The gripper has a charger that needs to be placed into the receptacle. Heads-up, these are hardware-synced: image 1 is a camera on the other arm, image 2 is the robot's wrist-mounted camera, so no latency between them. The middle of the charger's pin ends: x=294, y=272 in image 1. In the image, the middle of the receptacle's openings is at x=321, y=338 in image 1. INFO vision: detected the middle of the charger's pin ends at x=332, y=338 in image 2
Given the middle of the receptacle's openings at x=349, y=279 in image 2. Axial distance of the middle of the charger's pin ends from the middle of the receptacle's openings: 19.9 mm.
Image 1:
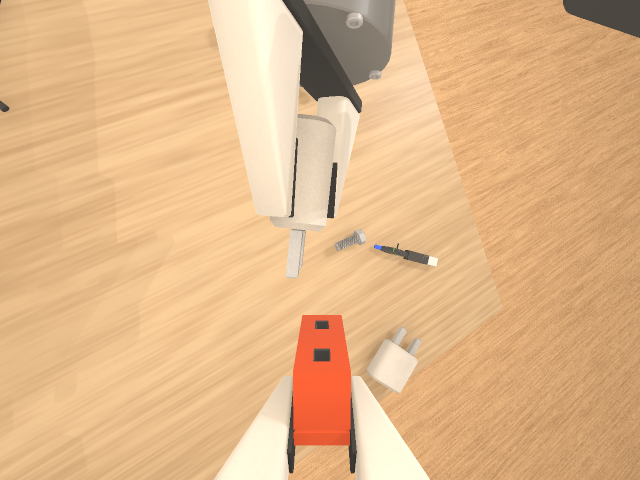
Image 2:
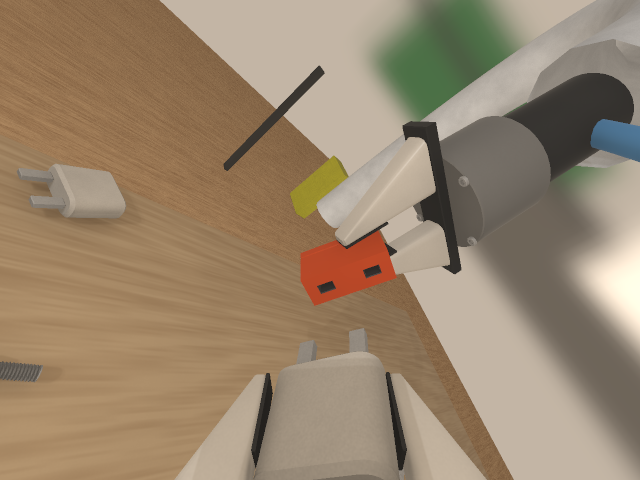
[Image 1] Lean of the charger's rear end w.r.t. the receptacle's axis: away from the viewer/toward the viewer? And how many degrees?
Away, 6°
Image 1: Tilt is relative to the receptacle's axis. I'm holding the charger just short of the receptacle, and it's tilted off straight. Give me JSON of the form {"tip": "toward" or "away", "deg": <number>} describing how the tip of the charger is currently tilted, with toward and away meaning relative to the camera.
{"tip": "toward", "deg": 6}
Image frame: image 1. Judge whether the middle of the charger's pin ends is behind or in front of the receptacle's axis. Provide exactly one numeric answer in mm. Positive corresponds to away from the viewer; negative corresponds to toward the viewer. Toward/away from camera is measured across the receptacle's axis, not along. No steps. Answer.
14.3
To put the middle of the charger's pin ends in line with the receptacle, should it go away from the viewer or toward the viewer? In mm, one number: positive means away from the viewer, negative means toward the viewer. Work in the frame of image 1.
-14.3
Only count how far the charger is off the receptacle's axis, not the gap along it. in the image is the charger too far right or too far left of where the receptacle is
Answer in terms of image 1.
too far left
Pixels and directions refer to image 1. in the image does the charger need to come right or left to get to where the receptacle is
right
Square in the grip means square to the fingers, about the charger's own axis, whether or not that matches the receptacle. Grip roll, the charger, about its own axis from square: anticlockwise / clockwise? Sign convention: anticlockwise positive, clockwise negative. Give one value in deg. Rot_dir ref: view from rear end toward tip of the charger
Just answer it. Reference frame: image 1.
21
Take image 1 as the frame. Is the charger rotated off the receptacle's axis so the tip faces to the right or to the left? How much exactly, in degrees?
Left, 7°
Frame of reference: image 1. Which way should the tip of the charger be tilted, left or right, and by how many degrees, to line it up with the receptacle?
Right, 7 degrees
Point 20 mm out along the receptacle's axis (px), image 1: x=321, y=282
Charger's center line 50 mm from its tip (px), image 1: x=308, y=142
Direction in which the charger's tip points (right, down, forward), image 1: [-0.11, 0.99, 0.03]
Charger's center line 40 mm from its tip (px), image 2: x=327, y=439
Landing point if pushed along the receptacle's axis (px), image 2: x=328, y=304
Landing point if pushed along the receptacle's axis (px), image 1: x=295, y=321
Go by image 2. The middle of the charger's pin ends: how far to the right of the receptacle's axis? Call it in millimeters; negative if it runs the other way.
-11.3
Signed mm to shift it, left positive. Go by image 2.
-11.3 mm
